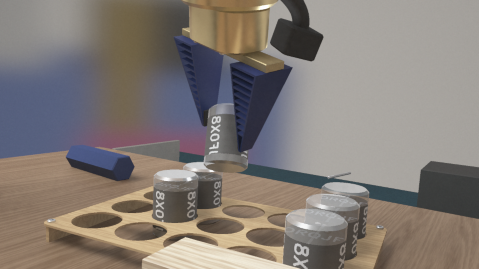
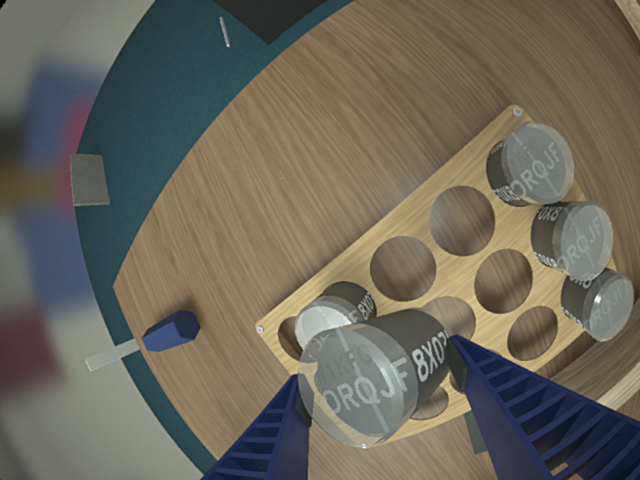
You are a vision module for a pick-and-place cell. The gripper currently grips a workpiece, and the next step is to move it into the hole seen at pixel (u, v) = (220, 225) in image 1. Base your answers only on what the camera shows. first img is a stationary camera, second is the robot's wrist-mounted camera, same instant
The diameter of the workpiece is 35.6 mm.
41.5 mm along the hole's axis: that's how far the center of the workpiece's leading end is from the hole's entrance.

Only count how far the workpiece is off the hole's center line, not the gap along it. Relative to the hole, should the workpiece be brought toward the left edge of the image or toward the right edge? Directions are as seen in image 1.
It should be brought toward the left edge.
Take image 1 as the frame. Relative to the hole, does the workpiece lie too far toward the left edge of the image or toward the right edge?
It lies too far toward the right edge.
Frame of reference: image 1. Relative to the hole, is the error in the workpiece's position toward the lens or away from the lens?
Away from the lens
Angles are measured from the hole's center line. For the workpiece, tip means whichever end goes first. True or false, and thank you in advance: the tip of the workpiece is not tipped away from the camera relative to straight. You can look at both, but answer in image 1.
True
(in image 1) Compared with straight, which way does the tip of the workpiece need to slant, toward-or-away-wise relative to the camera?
Away from the camera
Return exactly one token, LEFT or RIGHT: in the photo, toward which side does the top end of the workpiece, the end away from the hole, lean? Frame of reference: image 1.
RIGHT
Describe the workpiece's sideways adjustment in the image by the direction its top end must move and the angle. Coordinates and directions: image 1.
Left, 2°
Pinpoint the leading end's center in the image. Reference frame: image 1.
[225, 168]
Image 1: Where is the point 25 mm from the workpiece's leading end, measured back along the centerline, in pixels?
[227, 138]
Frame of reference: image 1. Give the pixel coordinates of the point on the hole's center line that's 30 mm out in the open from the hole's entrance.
[222, 187]
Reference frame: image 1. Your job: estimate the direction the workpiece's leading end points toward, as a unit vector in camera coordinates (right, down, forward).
[-0.06, 0.95, -0.31]
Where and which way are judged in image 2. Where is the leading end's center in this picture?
[416, 348]
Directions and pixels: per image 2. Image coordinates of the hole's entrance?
[445, 326]
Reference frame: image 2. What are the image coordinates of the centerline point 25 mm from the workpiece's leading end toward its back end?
[387, 367]
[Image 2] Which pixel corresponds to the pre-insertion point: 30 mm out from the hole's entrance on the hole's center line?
[449, 353]
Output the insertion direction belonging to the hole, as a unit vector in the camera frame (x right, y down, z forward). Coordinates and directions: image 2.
[0.37, -0.12, 0.92]
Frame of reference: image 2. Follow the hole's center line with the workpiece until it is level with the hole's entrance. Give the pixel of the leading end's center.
[419, 311]
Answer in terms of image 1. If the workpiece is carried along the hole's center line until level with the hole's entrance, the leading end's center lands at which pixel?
[222, 217]
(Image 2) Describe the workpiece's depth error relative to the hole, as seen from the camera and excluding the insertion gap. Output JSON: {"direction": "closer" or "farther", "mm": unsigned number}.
{"direction": "closer", "mm": 11.5}
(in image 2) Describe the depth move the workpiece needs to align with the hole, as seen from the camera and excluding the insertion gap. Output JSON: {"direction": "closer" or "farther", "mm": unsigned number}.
{"direction": "farther", "mm": 11.5}
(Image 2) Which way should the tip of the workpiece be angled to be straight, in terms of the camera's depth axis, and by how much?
Toward the camera, 16°
